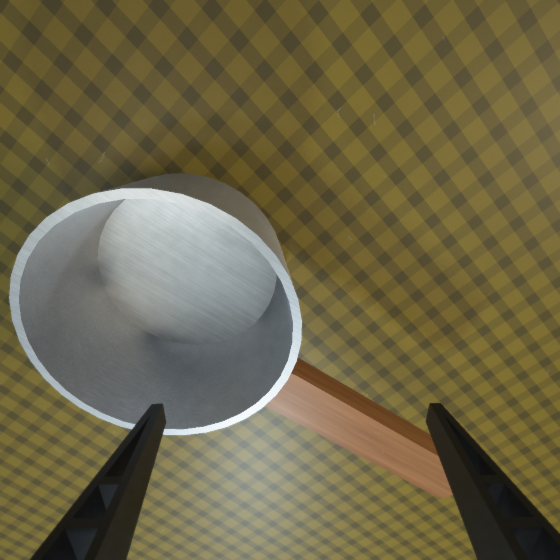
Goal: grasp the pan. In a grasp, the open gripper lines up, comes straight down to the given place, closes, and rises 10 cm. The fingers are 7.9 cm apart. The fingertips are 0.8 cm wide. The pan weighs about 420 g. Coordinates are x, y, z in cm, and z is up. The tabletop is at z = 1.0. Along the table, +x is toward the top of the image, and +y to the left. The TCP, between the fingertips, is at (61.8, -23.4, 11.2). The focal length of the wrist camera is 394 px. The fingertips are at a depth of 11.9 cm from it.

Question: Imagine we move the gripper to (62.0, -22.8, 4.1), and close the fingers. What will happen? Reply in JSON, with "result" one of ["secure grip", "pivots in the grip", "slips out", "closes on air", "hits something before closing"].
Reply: {"result": "secure grip"}
